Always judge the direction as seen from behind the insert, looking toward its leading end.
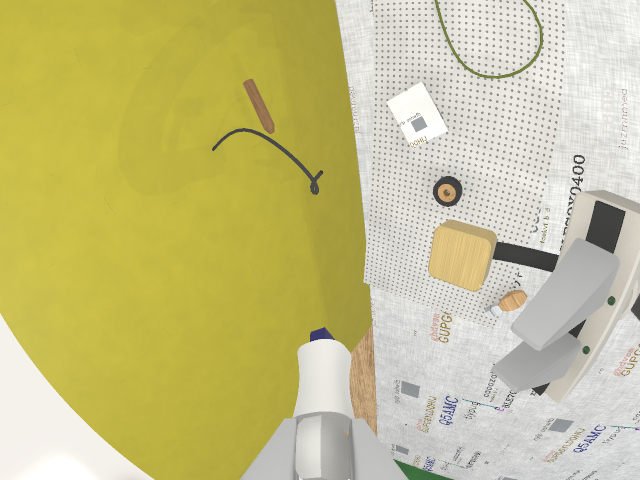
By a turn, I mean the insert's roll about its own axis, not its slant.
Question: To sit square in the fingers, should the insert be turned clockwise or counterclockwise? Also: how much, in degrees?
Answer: Clockwise, 28 degrees
